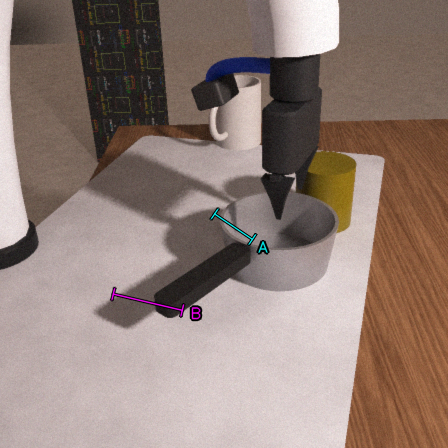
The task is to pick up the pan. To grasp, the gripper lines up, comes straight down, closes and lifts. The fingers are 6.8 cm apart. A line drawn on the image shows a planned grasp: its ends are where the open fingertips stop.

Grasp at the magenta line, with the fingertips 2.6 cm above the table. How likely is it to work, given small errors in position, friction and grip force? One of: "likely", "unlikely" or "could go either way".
unlikely
